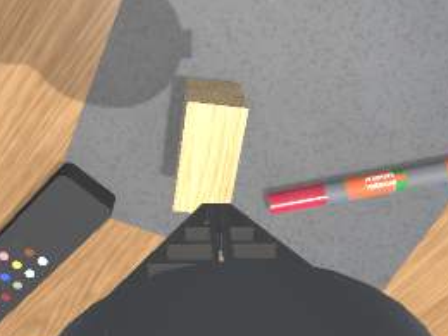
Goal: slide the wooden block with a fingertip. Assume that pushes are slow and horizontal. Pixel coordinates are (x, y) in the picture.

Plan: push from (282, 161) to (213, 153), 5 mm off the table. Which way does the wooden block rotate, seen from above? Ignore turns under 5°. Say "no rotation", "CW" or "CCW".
CW
